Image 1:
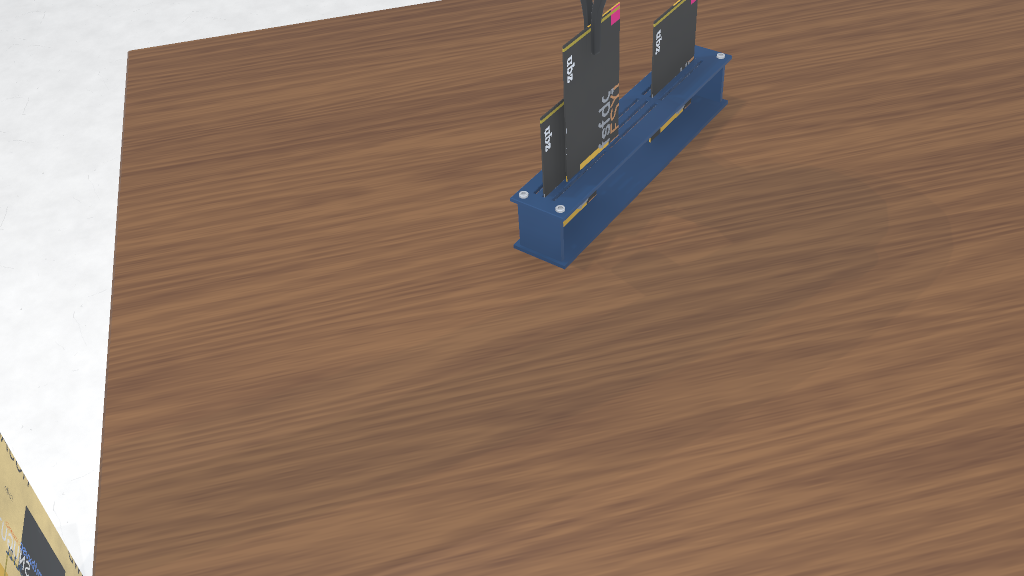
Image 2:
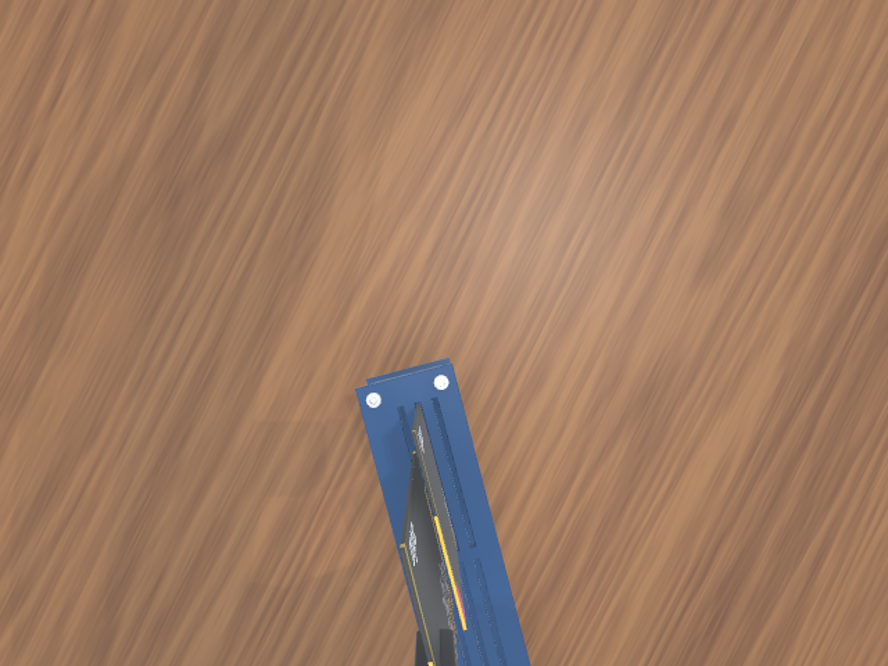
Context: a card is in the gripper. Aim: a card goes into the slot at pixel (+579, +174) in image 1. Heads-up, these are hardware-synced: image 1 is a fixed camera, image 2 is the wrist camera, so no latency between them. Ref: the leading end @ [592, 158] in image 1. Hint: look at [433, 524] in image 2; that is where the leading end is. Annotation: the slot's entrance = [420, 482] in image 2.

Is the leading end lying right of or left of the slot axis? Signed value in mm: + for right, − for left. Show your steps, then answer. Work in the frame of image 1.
Leading end at [592, 158], slot at [579, 174]
Gap along the axis ≈ 2.1 mm
Pushed straight in, it lands at [592, 161]
Its miss has a component of 13.4 px right
Scale that way ≈ 1.75 px/mm
Offset = 13.4 / 1.75 = 7.7 mm
Answer: 7.7

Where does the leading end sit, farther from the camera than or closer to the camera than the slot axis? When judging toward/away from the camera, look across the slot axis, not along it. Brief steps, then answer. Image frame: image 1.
Image 1: leading end at [592, 158], slot at [579, 174]
Image 2: leading end at [433, 524], slot at [420, 482]
Let g be the gap along the axis, d the offset away from image 1's camera, and s the offset to the right in image 1
s ≈ 7.7 mm
In image 1 it looks 9.5 mm out along the axis: 0.8 g + 0.59 d = 9.5
In image 2 it looks 5.5 mm across the axis (right is positive): 0.78 d - 0.62 s = 5.5
Solving: g = 2.2 mm, d = 13.2 mm
Answer: Farther

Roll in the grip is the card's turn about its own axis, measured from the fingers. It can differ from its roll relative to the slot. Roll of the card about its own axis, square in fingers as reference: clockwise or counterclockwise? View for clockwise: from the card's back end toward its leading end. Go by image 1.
Counterclockwise
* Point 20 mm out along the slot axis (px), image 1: [579, 145]
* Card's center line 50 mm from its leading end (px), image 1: [592, 83]
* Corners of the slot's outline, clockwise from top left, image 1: [552, 199], [603, 151], [605, 151], [554, 200]
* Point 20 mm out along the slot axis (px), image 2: [419, 499]
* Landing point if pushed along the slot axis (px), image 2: [433, 522]
